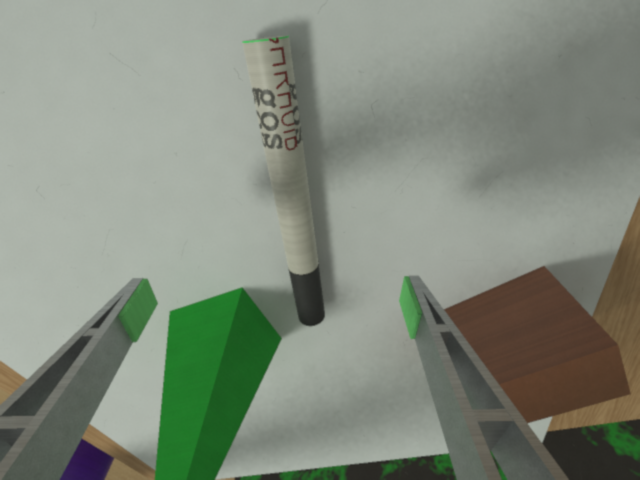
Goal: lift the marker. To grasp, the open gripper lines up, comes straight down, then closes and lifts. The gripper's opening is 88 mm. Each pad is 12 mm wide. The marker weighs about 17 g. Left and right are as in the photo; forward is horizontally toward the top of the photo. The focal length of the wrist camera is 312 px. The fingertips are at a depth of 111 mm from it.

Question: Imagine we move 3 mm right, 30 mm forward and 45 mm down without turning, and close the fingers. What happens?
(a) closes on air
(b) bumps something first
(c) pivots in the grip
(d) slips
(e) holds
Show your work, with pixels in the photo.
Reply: Open fingertips: (184, 160) and (394, 159)
Their height above the table: 9 mm
Way in: clear.
The fingers overlap it by 8 mm from their tips.
Width at the pads: 16 mm
Once gripped, the pads press on it about 5° from head-on.
Weight: about 17 g
Center of mass: (295, 215), 27 mm horizontally from the middle of where it's gripped
The pads can hold that.
Answer: e

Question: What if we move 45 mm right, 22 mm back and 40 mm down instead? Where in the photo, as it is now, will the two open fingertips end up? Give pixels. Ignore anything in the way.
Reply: (290, 265) and (464, 263)

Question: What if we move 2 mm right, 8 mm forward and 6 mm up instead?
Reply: (143, 285) and (414, 282)

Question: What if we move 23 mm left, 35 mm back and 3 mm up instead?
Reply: (118, 358) and (334, 356)
